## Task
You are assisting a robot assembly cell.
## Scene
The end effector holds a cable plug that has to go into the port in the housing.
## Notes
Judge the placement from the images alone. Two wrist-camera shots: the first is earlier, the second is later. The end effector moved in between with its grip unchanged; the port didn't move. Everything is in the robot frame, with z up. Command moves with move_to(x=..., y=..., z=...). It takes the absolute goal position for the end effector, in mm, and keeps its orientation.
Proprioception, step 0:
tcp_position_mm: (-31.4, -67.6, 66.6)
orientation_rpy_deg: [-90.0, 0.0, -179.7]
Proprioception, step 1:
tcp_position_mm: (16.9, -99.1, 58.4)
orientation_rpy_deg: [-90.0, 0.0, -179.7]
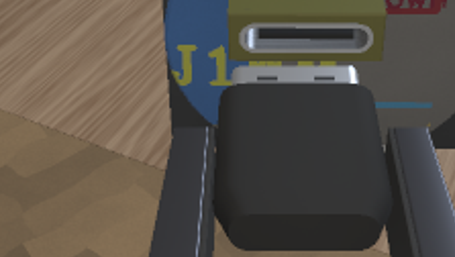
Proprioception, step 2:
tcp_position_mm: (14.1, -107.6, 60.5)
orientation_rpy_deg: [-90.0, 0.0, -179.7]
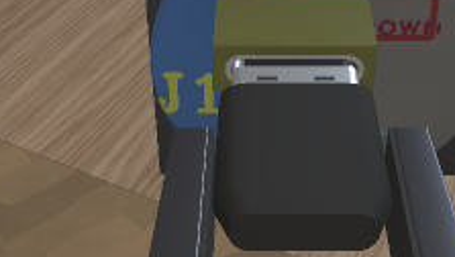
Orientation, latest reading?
[-90.0, 0.0, -179.7]
